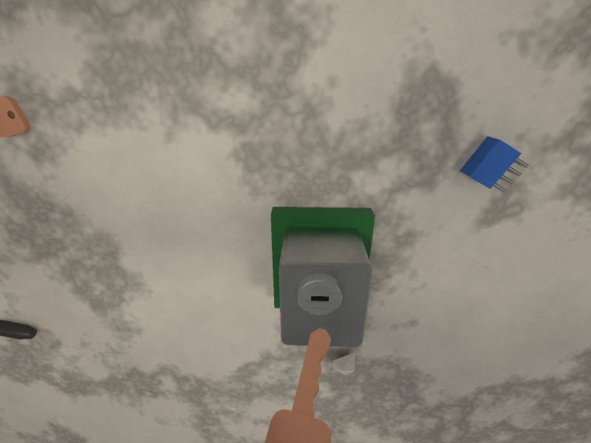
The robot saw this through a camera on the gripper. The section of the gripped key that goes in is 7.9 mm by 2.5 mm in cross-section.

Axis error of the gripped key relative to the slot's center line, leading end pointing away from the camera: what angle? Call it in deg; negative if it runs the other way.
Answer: -14.4

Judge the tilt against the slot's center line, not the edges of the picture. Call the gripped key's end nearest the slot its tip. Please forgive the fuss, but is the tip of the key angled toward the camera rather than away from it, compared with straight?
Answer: Yes

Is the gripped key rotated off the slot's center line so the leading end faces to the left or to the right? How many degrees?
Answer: 14.5° right

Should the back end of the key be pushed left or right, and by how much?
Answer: Right, 14.5°

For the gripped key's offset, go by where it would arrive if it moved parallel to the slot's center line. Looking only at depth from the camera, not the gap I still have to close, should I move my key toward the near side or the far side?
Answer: Toward the far side.

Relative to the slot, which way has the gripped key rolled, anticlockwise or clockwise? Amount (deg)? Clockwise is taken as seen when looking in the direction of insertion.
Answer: 1.4° clockwise

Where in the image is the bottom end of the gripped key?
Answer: [322, 330]

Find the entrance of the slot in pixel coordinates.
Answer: [319, 298]

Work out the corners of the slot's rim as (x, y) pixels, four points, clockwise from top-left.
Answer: [311, 295], [329, 296], [328, 301], [310, 300]

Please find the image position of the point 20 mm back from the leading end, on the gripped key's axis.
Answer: [310, 384]

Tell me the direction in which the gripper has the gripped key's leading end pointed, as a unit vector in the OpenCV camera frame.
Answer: [0.26, -0.63, 0.73]

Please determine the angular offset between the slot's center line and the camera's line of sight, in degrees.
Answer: 40.2

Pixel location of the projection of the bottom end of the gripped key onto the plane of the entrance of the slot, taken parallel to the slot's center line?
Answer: [320, 292]
